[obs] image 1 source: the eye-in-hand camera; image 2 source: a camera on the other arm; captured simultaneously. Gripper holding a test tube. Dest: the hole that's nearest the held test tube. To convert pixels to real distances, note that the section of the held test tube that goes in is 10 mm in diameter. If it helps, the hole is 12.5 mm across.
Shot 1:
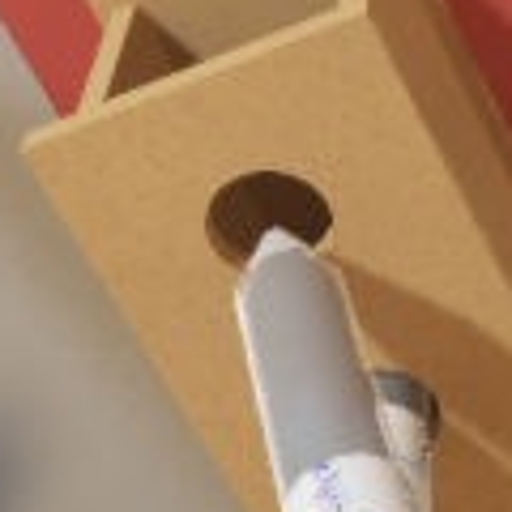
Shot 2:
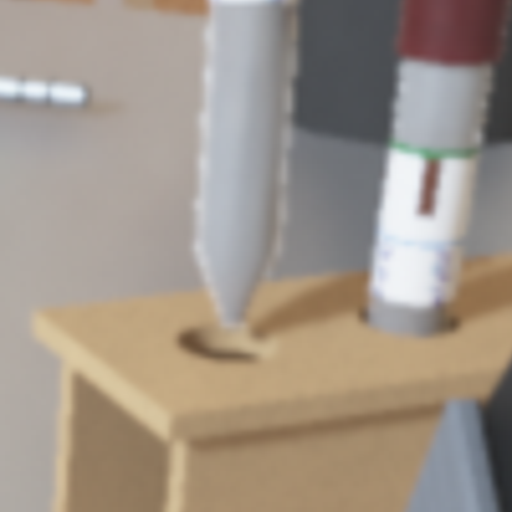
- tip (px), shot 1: [275, 239]
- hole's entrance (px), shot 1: [269, 225]
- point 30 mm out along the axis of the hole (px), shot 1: [240, 434]
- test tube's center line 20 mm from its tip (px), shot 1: [310, 368]
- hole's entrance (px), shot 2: [227, 342]
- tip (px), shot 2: [232, 328]
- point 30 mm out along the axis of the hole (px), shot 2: [253, 92]
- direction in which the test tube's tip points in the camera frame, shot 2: [-0.02, 0.96, 0.27]
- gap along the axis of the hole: 1.7 mm
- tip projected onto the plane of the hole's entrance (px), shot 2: [231, 341]
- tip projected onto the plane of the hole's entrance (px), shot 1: [277, 230]
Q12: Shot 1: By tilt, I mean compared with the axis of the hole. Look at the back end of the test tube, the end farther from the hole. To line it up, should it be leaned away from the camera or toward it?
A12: Away
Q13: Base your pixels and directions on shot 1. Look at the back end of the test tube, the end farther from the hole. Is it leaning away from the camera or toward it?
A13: Toward it
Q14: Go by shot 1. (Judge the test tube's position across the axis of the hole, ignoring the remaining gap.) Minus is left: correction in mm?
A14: -0.8 mm
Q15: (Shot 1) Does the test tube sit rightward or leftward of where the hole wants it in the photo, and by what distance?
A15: Rightward, 0.8 mm
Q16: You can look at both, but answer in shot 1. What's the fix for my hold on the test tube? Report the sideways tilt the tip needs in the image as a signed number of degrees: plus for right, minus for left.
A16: 12.8°
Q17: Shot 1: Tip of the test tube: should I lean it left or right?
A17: Right.
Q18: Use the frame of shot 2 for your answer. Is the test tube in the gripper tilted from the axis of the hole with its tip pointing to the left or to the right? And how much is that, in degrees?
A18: 2.1 deg right
